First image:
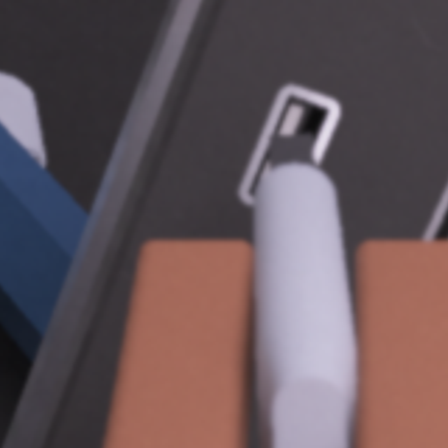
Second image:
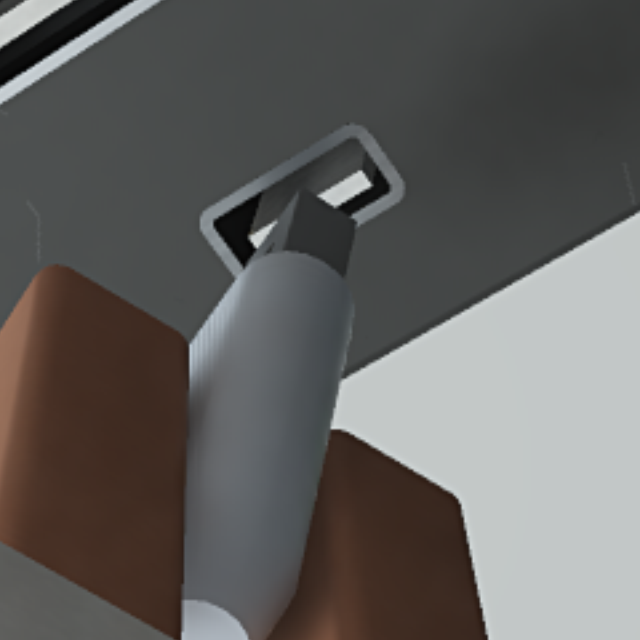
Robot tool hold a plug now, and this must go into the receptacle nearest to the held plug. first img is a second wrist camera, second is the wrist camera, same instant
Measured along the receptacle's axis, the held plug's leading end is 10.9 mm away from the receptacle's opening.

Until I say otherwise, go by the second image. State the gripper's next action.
Roll the plug 23° clockwise, as seen from its tail end. Then push it straight in.
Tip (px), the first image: (291, 189)
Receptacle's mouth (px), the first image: (288, 152)
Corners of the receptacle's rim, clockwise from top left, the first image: (288, 92), (331, 108), (288, 209), (246, 194)
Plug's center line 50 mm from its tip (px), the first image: (310, 435)
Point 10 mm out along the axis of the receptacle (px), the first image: (291, 187)
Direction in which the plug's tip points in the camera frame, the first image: [-0.06, -0.45, 0.89]
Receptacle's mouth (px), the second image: (301, 205)
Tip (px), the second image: (281, 271)
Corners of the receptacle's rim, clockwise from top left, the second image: (209, 221), (355, 134), (394, 189), (249, 275)
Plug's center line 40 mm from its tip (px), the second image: (196, 577)
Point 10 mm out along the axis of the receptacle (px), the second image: (285, 264)
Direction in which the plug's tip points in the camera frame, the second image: [0.13, -0.47, 0.87]
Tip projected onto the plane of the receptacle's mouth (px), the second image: (299, 207)
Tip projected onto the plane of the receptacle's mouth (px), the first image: (289, 150)
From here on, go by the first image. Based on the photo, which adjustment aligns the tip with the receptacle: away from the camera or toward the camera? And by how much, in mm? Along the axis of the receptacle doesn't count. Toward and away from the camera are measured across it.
Away, 0.2 mm
